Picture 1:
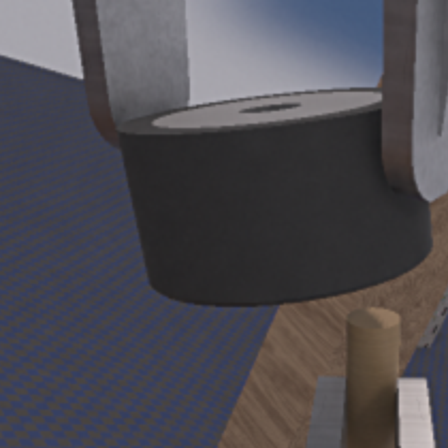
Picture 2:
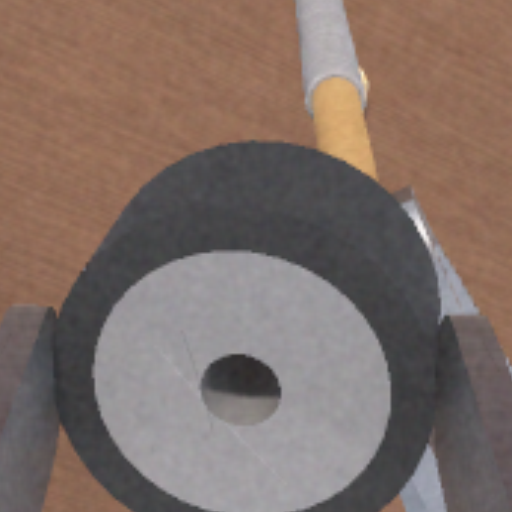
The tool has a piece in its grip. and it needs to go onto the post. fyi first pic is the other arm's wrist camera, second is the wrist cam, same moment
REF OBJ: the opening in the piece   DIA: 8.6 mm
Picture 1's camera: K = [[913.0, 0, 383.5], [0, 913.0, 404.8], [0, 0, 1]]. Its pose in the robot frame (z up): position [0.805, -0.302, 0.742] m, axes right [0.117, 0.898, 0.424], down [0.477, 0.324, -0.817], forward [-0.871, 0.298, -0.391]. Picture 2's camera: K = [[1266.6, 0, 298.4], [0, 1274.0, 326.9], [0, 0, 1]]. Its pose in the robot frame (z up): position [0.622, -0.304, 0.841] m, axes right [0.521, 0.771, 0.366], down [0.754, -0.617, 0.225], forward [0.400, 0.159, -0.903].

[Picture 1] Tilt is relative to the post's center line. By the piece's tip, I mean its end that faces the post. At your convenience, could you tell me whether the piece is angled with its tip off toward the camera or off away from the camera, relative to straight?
Toward
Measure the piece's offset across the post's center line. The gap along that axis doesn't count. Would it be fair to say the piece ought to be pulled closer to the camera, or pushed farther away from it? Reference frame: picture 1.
pulled
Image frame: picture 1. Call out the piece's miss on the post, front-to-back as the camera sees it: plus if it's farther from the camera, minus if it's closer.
+2.2 mm
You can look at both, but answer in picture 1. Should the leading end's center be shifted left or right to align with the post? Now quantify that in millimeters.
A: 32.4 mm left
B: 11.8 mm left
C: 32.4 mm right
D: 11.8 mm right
D
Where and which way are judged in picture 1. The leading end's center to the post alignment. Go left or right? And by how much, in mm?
right, 11.8 mm
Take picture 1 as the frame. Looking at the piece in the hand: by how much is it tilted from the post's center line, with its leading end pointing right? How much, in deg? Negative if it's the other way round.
7
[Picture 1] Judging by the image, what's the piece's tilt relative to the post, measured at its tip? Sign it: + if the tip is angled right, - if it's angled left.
7°
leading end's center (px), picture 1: (292, 262)
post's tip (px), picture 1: (373, 318)
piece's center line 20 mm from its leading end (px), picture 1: (271, 119)
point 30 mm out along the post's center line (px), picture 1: (378, 107)
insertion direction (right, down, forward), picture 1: [-0.03, 0.88, 0.48]
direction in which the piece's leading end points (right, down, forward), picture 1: [0.10, 0.91, 0.41]
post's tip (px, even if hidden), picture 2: (361, 250)
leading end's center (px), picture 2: (269, 303)
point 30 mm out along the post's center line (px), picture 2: (381, 367)
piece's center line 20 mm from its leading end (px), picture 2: (242, 383)
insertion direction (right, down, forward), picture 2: [-0.03, -0.45, 0.89]
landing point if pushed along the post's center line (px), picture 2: (268, 276)
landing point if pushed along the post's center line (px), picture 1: (293, 311)
